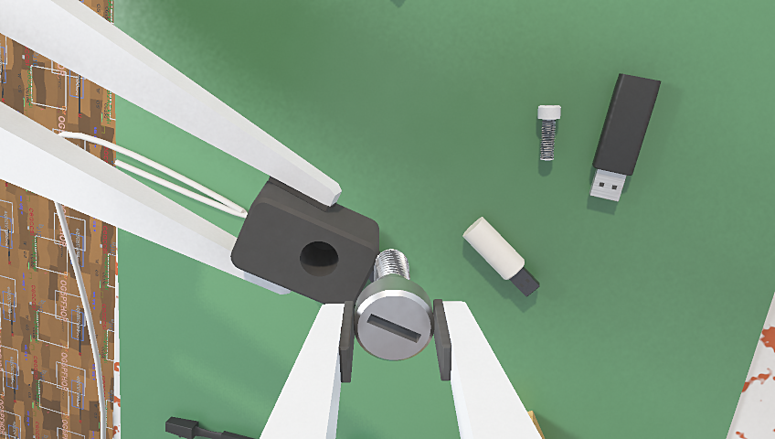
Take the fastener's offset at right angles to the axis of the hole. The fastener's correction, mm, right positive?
-17 mm
